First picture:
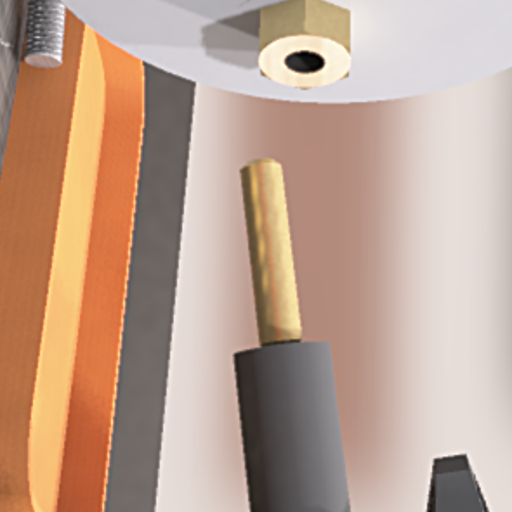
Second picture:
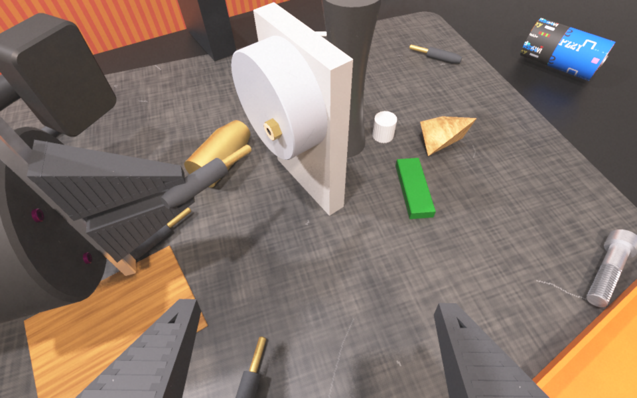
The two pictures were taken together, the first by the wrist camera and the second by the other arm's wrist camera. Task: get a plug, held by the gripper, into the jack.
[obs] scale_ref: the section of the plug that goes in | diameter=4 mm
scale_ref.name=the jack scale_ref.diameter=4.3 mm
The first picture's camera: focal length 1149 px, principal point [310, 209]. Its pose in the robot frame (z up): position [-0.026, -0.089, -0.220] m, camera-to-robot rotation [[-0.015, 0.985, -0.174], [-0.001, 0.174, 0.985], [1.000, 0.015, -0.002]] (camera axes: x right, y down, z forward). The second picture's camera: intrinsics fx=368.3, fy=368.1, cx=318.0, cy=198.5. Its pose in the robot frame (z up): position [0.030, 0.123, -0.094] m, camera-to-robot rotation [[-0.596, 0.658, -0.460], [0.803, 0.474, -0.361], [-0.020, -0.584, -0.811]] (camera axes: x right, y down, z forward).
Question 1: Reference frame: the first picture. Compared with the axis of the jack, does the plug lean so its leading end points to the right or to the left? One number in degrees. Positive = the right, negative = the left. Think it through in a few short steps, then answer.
Leading end at [259, 162]
30 mm back along its center line: [296, 481]
If it were straight, that would be at [247, 473]
The difference has a component of 49.4 px to the right
At about 11.48 px/mm, that's 49.4 / 11.48 = 4.3 mm
Its rear end leans asin(4.3 / 30) = 8° that way, so its leading end points to the left
Answer: -8

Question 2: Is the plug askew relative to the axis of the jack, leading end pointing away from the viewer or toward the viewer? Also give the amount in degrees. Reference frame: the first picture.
toward, 14°

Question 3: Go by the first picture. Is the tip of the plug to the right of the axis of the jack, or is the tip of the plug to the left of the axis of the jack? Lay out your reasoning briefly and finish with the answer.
Leading end at [259, 162], jack at [304, 62]
Gap along the axis ≈ 11.8 mm
Pushed straight in, it lands at [263, 59]
Its miss has a component of 40.9 px to the left
Scale that way ≈ 9.95 px/mm
Offset = 40.9 / 9.95 = 4.1 mm
Answer: left
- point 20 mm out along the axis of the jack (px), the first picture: [301, 241]
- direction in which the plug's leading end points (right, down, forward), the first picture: [-0.12, -0.97, 0.21]
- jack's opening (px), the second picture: [268, 131]
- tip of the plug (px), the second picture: [249, 147]
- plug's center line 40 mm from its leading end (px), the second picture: [182, 191]
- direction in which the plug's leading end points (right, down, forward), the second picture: [0.62, -0.55, 0.55]
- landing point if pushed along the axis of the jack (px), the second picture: [269, 137]
